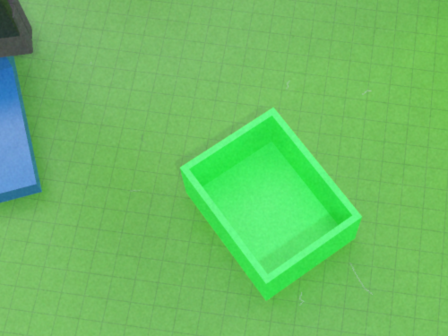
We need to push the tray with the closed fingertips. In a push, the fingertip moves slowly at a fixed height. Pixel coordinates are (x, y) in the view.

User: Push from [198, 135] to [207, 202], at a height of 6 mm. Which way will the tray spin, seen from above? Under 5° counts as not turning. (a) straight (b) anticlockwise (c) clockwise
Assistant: b
